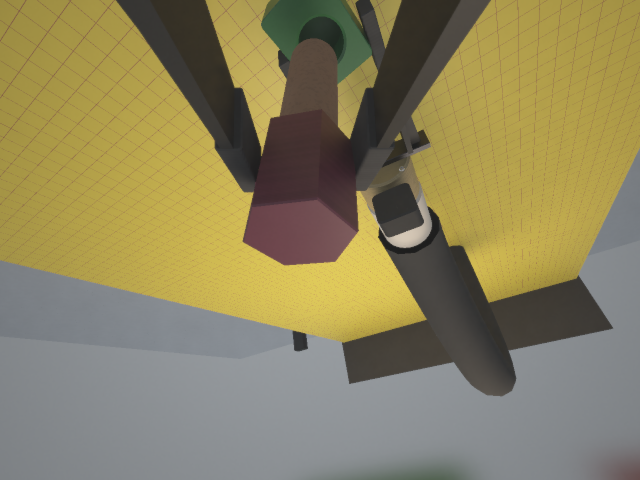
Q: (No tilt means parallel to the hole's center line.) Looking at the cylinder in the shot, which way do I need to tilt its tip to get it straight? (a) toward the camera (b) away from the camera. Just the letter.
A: b

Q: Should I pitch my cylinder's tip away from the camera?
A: Yes.

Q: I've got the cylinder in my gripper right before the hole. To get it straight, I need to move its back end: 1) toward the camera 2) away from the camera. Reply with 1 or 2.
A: 1

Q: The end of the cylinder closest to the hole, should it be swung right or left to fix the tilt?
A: It should be swung left.

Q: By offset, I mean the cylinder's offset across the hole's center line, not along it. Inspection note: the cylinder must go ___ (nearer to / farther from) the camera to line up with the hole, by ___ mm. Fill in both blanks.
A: Nearer to, 3 mm

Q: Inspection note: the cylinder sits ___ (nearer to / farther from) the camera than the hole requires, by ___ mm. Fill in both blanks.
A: Farther from, 3 mm

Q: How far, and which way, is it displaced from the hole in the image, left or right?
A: 5 mm left
